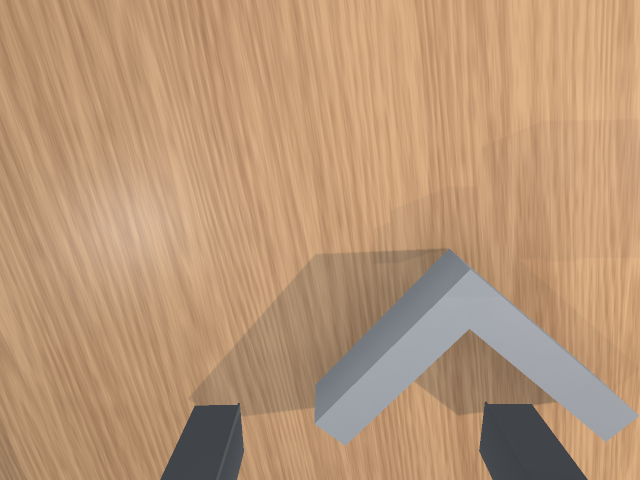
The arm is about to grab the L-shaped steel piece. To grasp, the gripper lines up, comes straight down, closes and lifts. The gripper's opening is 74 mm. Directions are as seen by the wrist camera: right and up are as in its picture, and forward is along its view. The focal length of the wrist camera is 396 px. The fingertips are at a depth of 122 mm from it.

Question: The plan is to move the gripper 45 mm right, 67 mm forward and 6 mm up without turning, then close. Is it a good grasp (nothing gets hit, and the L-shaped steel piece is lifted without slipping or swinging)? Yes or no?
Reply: No

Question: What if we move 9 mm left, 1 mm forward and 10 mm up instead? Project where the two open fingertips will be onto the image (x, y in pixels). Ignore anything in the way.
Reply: (215, 394) and (452, 393)

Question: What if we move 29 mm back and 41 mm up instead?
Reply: (217, 312) and (533, 309)

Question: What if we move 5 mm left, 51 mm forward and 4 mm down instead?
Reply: (254, 380) and (422, 379)

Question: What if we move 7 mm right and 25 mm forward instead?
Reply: (273, 395) and (472, 394)

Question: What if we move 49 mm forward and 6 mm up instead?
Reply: (264, 359) and (435, 358)

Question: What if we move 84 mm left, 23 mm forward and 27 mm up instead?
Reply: (25, 323) and (225, 322)
